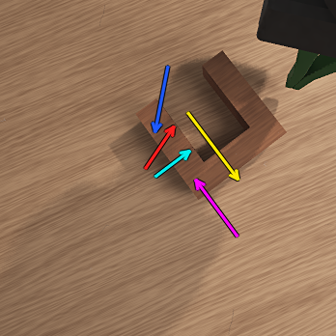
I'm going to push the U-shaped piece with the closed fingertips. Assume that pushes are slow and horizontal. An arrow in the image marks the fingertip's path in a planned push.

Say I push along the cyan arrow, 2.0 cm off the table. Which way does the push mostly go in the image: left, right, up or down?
right

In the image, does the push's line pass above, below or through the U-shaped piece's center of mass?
Through it

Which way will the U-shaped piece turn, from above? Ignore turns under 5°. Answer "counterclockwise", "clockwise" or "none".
none
